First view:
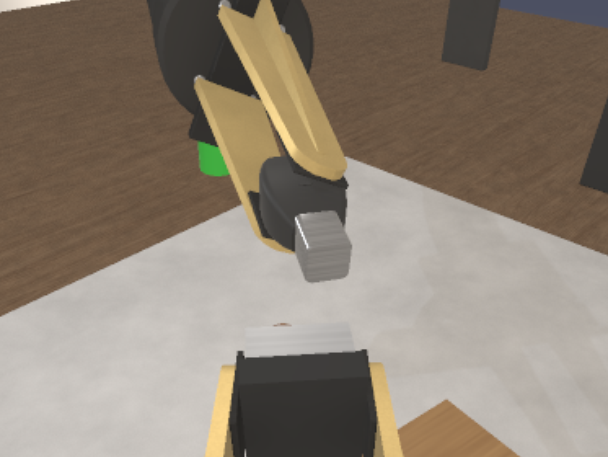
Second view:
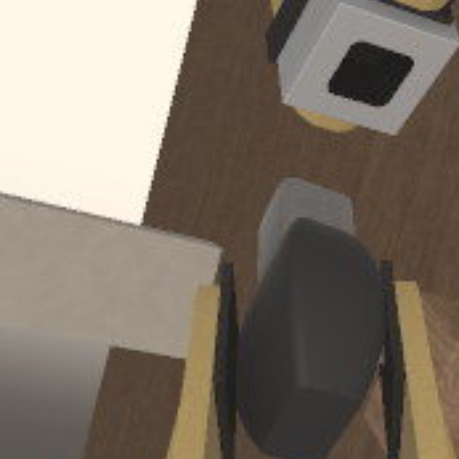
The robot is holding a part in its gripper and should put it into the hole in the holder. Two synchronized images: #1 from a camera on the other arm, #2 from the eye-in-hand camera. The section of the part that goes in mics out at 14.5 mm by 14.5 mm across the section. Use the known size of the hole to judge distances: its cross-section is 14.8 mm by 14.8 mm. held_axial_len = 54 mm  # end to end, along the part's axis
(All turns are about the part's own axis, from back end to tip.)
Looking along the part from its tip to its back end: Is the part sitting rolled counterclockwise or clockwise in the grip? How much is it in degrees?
counterclockwise, 24 degrees
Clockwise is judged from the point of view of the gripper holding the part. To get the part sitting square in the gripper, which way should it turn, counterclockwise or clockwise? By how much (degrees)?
counterclockwise, 24 degrees
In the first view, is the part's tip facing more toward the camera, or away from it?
toward
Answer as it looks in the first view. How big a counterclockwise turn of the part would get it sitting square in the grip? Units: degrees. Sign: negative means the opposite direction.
-24
